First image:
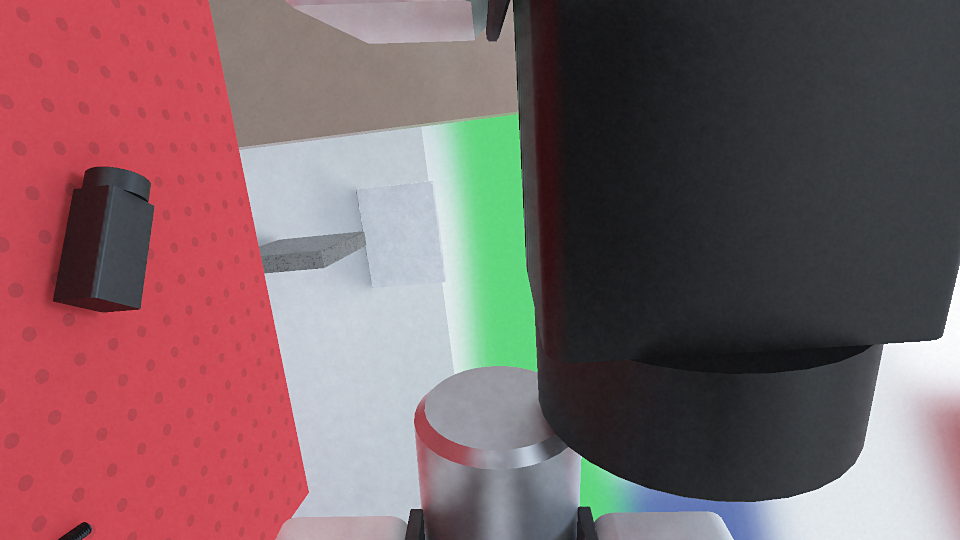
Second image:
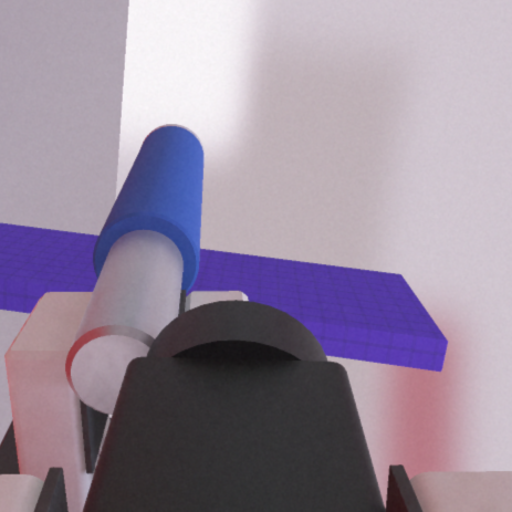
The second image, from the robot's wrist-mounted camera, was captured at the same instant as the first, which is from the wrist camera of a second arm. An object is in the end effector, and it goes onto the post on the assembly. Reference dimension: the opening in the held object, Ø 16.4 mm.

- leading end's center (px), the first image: x=685, y=395
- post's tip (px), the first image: x=497, y=402
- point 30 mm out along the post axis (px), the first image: x=490, y=41
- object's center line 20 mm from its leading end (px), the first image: x=699, y=167
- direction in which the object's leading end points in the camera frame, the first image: [0.08, 0.94, 0.34]
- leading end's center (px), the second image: x=236, y=381
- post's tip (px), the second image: x=117, y=375
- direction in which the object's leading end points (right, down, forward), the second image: [0.07, -0.34, 0.94]
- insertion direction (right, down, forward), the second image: [0.02, -0.34, 0.94]
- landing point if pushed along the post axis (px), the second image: x=235, y=378
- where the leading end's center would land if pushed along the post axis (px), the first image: x=684, y=402
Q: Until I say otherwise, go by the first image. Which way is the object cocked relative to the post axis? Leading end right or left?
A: right
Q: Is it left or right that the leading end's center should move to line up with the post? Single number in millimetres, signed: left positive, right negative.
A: 16
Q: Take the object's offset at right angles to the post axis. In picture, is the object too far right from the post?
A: Yes
